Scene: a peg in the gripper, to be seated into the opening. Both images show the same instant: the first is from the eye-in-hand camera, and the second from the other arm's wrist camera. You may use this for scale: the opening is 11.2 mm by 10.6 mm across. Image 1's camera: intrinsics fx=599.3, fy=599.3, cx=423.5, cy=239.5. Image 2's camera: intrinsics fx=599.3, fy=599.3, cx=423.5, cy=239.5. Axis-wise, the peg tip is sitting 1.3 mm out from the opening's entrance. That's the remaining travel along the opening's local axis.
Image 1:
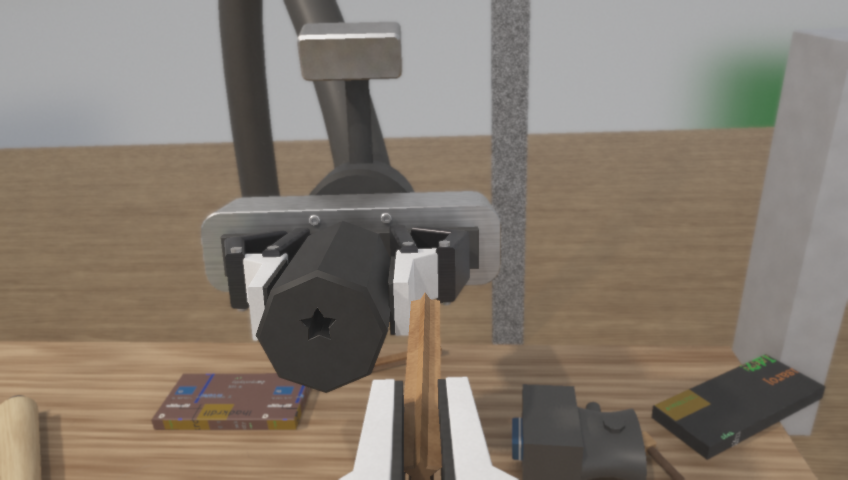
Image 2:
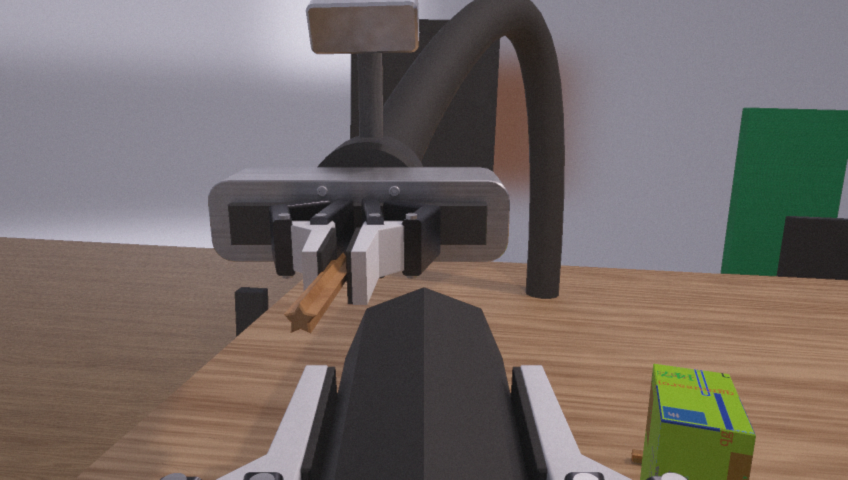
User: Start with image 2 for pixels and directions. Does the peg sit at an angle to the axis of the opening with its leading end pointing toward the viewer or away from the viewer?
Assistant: toward
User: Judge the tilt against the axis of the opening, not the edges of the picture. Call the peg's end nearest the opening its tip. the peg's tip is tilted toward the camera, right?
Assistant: yes
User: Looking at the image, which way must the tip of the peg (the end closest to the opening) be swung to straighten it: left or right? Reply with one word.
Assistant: right
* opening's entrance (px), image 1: (318, 325)
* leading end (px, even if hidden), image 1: (425, 304)
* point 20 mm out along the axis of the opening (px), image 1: (307, 352)
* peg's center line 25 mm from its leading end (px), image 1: (424, 352)
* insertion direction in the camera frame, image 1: [-0.02, -0.25, 0.97]
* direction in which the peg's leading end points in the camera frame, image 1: [0.02, -0.43, 0.90]
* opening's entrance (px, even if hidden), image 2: (426, 344)
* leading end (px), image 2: (299, 320)
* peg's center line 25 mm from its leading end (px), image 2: (319, 294)
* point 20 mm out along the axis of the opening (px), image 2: (426, 308)
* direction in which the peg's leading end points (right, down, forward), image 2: [-0.04, 0.18, -0.98]
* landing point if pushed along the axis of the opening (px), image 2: (298, 322)
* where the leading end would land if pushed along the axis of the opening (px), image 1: (425, 302)
